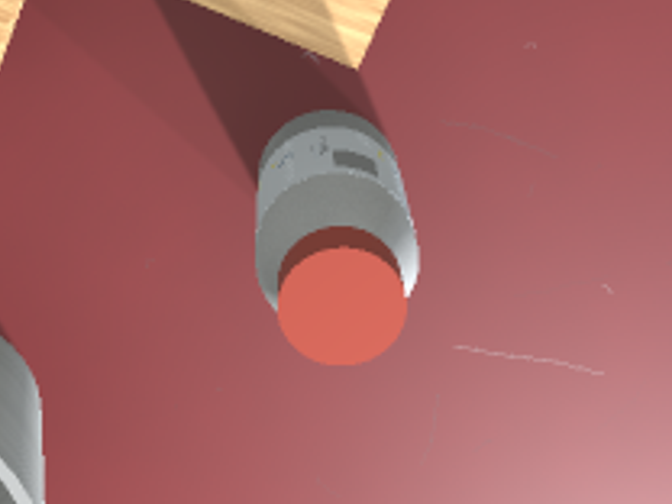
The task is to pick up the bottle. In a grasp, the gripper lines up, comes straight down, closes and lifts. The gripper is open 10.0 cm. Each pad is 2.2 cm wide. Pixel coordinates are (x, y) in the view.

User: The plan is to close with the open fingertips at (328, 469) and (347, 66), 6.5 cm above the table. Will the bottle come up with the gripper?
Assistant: Yes.
